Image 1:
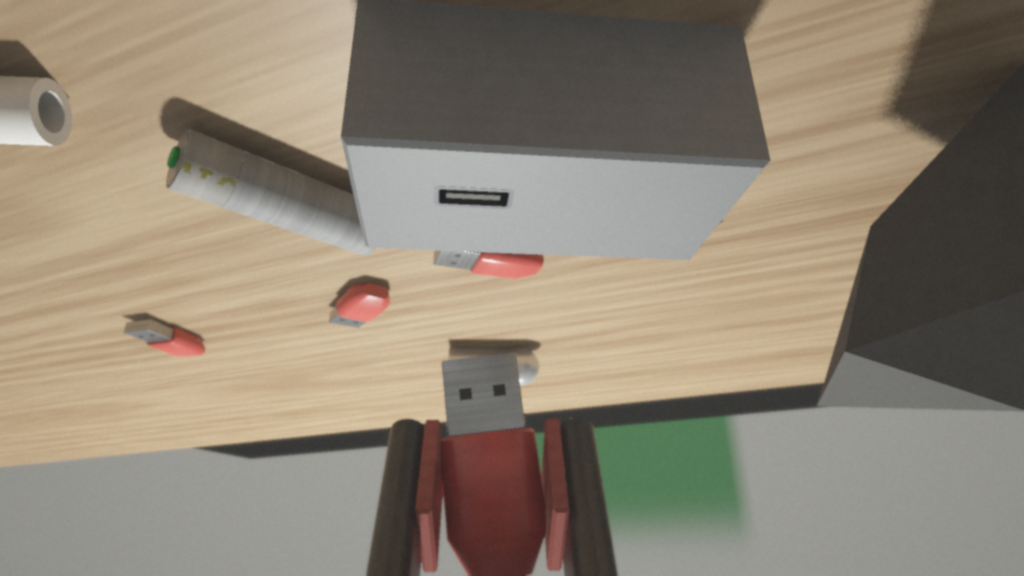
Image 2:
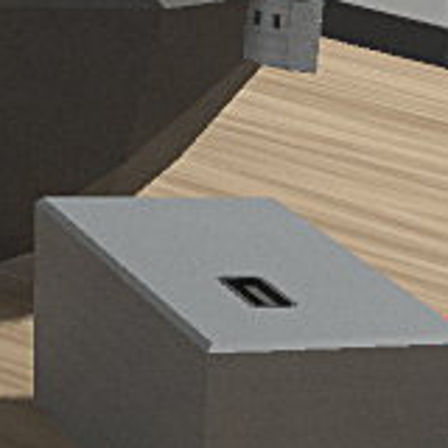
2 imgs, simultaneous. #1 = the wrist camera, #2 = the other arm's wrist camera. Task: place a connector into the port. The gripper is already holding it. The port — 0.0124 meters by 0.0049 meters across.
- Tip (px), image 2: [279, 67]
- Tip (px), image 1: [478, 359]
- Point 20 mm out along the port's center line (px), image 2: [264, 141]
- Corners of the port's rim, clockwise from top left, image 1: [438, 188], [509, 192], [507, 206], [438, 203]
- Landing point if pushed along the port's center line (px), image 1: [480, 204]
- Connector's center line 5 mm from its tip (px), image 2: [282, 27]
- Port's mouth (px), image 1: [473, 197]
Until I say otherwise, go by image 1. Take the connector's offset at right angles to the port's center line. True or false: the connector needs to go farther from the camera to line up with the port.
False
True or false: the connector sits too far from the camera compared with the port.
True
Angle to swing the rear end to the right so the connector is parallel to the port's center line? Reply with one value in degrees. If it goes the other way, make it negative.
-6.6
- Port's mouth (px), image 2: [256, 291]
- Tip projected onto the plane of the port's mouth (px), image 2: [267, 288]
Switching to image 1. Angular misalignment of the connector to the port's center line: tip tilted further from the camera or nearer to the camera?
Nearer
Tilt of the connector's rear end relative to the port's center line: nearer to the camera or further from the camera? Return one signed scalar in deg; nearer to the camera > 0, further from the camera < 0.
-5.2
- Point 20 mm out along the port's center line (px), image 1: [472, 301]
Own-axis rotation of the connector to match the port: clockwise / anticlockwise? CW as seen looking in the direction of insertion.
Clockwise
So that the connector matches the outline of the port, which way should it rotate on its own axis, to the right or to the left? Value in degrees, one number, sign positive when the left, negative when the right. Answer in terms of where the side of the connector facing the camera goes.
-4.5
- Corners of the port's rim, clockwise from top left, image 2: [221, 278], [257, 277], [292, 305], [256, 306]
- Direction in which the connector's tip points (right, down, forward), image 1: [-0.12, -0.94, 0.32]
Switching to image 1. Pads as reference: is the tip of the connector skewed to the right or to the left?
Left
